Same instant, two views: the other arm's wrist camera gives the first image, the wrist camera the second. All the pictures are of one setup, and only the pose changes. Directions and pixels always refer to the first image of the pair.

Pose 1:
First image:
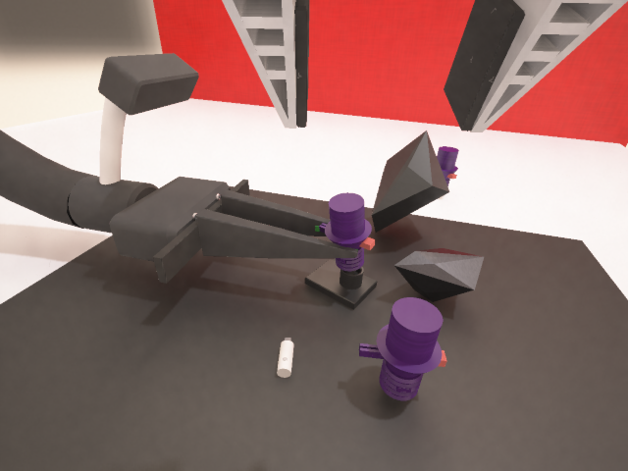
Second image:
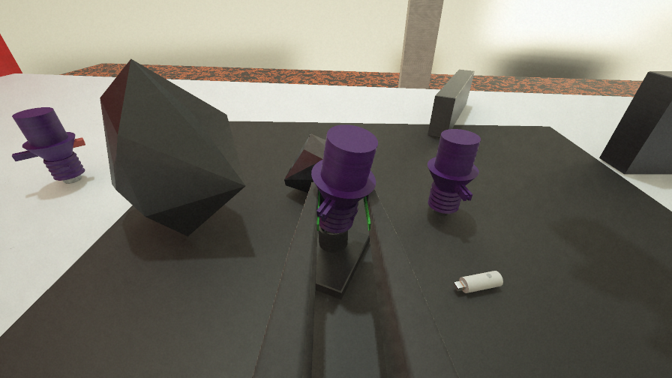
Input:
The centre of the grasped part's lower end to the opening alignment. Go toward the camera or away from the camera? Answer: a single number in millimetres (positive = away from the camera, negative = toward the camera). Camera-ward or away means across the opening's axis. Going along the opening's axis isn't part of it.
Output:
-0.3
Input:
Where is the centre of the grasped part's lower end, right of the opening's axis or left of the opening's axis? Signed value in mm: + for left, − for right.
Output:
1.6
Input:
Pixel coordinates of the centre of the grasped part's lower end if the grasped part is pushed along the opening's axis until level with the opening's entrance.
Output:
[349, 268]

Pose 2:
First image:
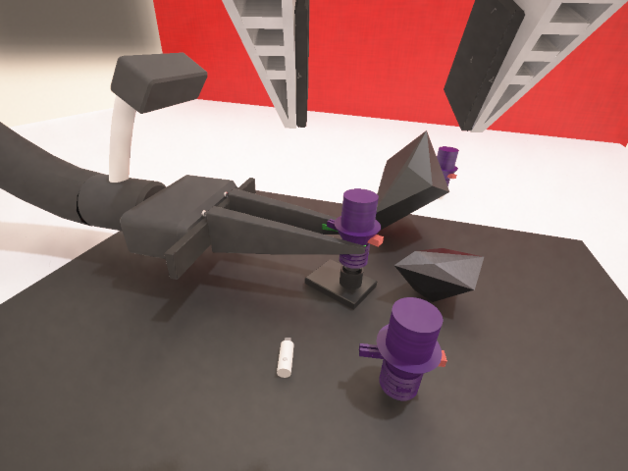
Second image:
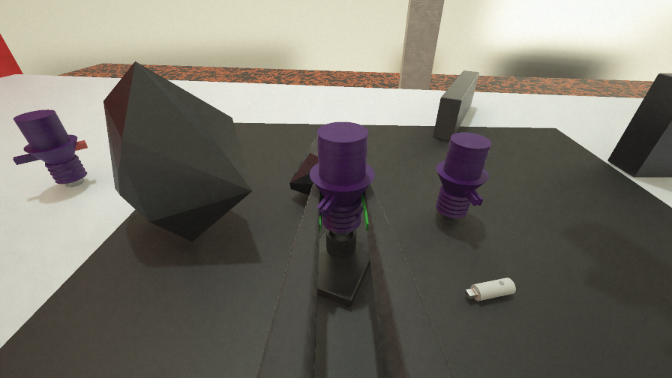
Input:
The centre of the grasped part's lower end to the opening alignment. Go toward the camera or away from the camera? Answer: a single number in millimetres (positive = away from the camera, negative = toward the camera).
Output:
0.0
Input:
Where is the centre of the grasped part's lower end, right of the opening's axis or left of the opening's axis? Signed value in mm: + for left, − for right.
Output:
0.0
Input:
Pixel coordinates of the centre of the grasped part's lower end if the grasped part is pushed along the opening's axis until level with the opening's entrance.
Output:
[352, 268]

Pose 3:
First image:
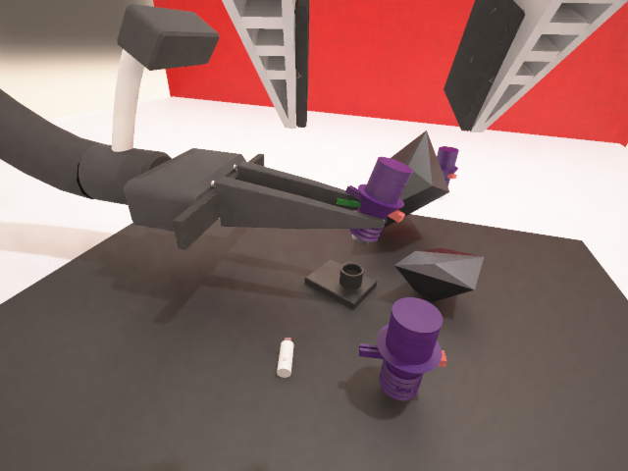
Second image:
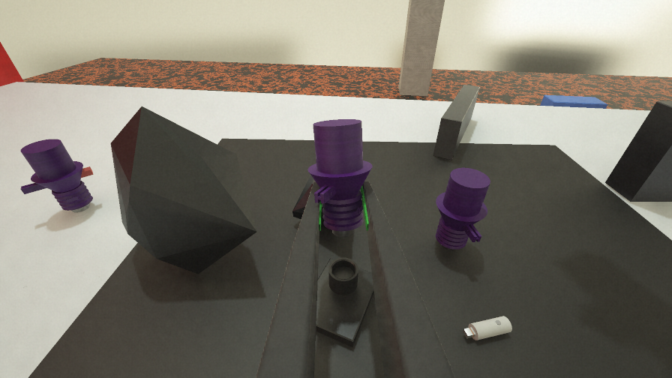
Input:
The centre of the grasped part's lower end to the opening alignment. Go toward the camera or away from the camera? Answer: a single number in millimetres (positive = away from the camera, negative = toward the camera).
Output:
0.1
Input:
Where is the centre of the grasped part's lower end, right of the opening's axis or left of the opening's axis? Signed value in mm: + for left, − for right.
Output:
-3.4
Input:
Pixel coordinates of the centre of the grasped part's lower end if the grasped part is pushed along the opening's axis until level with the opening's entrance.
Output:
[356, 269]

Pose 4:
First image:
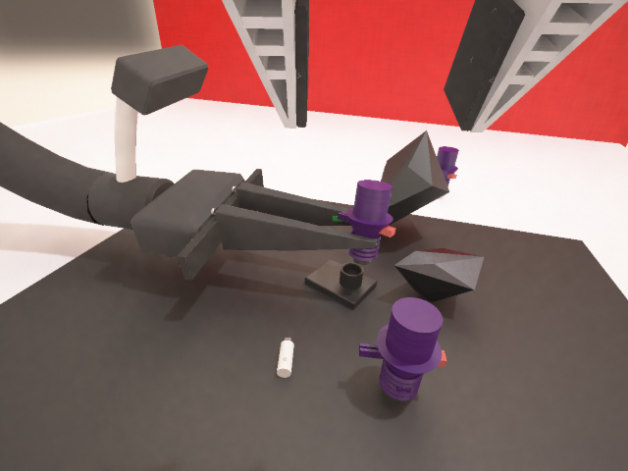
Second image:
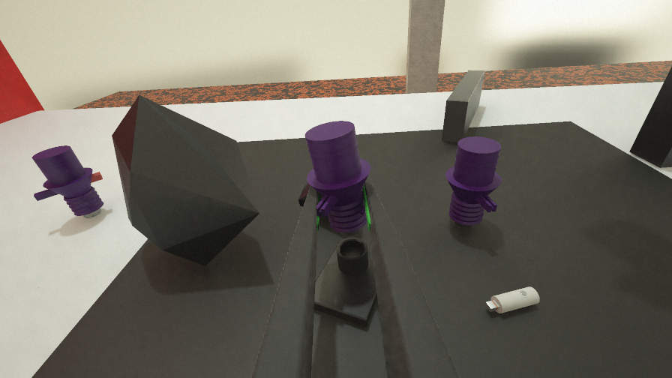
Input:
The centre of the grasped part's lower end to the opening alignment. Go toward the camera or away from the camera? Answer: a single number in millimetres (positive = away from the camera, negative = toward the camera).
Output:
0.4
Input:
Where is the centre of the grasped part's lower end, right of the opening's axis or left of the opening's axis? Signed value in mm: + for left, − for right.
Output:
-6.0
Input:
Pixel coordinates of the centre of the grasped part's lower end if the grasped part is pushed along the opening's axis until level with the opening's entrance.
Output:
[360, 270]

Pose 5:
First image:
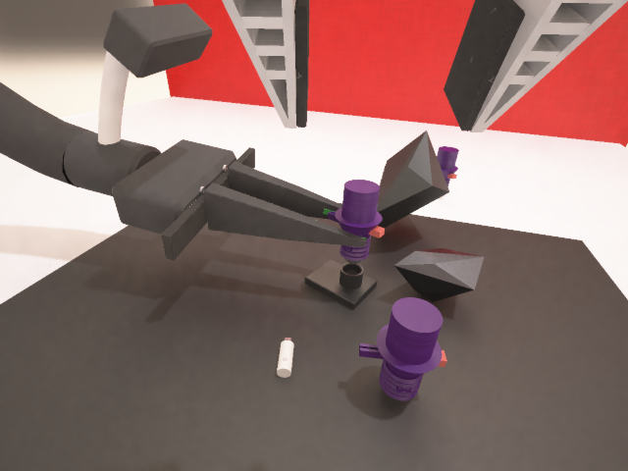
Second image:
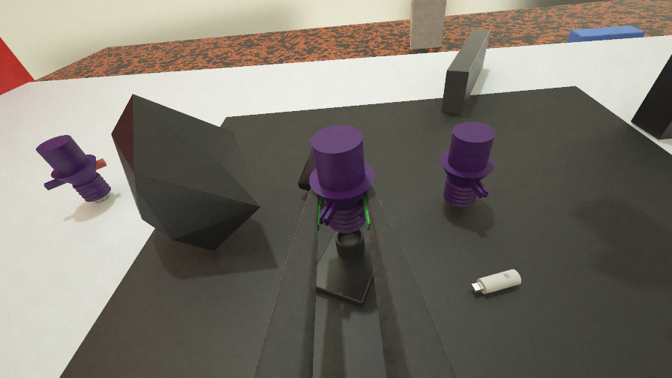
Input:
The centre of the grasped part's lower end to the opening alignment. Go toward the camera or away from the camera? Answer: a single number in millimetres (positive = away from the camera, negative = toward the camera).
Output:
0.0
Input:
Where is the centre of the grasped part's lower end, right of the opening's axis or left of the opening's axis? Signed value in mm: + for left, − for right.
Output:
0.1
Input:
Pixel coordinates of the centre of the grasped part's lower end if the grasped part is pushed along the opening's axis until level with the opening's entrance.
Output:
[351, 268]
